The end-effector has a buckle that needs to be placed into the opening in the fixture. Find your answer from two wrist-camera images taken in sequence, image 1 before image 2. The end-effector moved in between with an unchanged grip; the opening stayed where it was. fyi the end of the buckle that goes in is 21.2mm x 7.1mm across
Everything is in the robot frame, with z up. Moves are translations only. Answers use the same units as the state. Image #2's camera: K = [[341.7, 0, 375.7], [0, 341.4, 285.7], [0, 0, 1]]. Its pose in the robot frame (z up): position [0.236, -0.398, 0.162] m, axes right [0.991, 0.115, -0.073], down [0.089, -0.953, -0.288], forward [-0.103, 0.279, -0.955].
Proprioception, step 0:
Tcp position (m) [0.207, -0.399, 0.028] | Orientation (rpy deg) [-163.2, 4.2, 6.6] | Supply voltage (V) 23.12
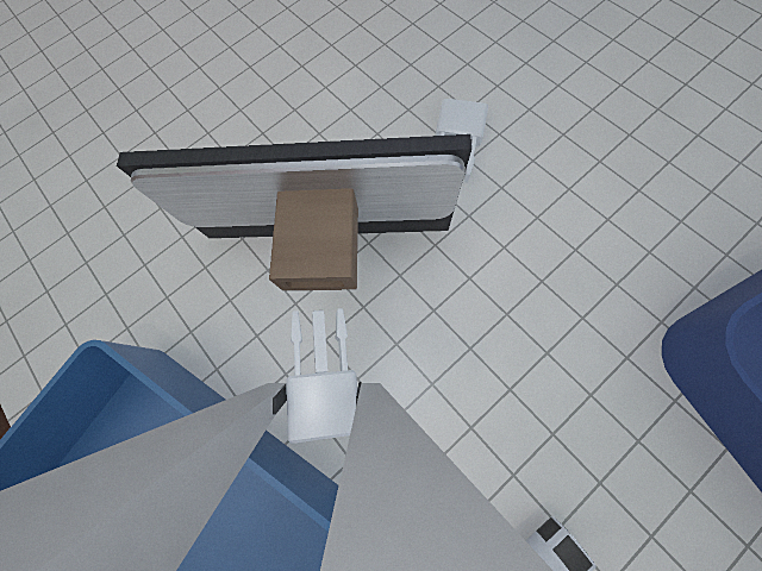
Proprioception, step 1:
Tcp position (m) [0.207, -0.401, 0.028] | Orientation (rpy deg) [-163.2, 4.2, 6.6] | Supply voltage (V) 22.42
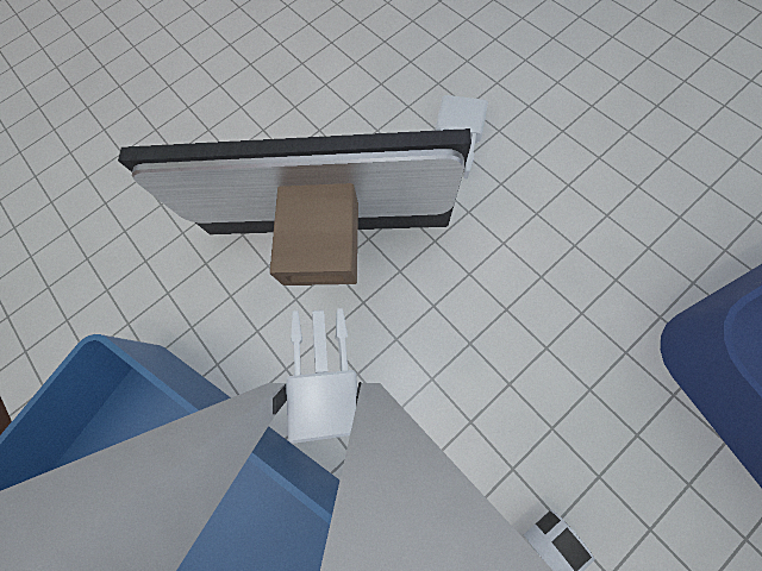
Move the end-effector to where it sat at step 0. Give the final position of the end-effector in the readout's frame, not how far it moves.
[0.207, -0.399, 0.028]
